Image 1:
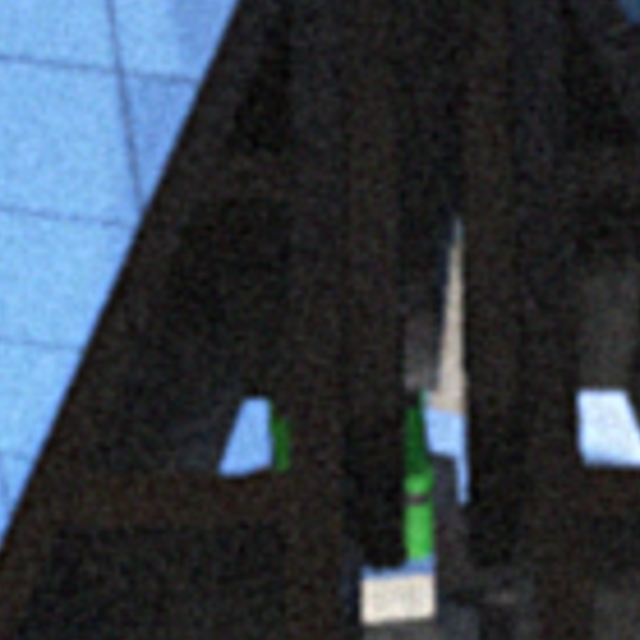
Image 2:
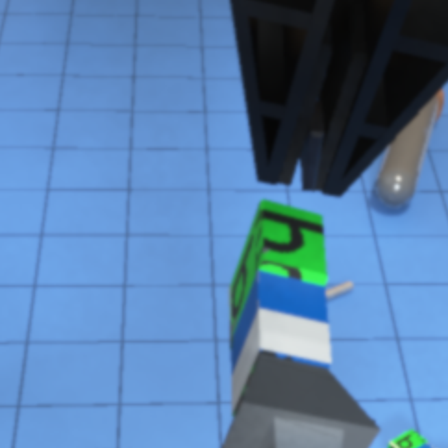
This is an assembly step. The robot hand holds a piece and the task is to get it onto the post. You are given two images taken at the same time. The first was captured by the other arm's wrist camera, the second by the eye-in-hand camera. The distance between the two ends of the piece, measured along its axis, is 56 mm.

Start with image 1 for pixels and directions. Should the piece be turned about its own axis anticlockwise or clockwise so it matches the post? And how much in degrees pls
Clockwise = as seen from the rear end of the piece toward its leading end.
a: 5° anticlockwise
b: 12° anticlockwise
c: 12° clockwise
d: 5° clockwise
b
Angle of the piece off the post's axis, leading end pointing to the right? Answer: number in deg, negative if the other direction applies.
0
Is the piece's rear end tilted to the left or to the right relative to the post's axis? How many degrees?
0°
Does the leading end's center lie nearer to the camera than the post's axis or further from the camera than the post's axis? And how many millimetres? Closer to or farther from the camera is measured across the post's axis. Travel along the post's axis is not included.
Further, 4.6 mm
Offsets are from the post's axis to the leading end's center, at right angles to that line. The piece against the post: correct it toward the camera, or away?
toward the camera
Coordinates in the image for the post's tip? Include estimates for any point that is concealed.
(429, 311)
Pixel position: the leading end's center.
(340, 349)
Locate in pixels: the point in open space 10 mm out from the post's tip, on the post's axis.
(429, 416)
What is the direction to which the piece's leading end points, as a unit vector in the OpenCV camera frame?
[0.02, -0.52, -0.85]
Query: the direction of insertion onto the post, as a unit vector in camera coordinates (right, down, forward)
[0.02, -0.52, -0.85]
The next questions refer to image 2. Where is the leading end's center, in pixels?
(274, 253)
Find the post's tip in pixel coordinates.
(312, 164)
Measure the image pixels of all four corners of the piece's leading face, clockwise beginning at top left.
(260, 196), (324, 213), (285, 303), (227, 289)
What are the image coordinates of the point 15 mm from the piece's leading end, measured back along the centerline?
(278, 347)
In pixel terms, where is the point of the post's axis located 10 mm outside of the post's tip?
(317, 221)
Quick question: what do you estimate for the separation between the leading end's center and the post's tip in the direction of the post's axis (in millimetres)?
11.3 mm
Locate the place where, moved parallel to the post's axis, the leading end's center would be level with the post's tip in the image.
(271, 189)
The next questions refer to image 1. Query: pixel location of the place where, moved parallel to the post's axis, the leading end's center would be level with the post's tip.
(332, 226)
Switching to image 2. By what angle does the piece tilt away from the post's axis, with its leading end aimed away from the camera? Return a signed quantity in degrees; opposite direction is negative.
0
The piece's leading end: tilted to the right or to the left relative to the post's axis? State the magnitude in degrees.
0°
